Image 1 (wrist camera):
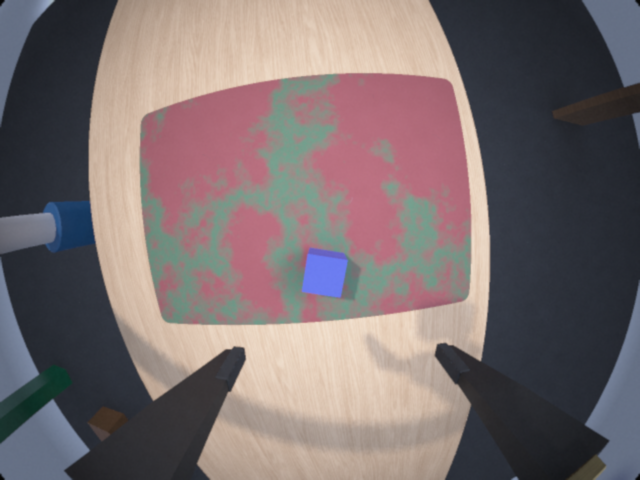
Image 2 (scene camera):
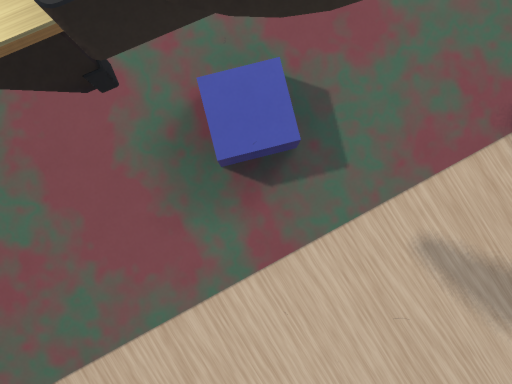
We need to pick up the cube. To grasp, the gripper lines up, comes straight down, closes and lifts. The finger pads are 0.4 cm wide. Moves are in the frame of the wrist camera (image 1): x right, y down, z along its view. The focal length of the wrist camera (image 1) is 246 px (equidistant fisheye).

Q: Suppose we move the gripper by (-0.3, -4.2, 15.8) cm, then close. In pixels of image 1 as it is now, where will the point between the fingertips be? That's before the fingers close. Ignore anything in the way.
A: (326, 246)

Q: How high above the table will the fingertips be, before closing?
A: 1.4 cm

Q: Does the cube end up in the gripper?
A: No.
